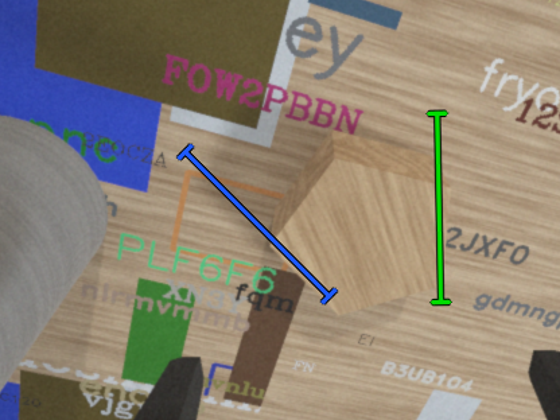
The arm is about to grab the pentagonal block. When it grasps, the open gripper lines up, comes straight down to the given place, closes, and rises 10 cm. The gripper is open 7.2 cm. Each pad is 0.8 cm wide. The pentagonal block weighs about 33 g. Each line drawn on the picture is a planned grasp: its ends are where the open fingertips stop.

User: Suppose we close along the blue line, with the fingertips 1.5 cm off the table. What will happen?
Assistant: A finger hits the pentagonal block on the way in.
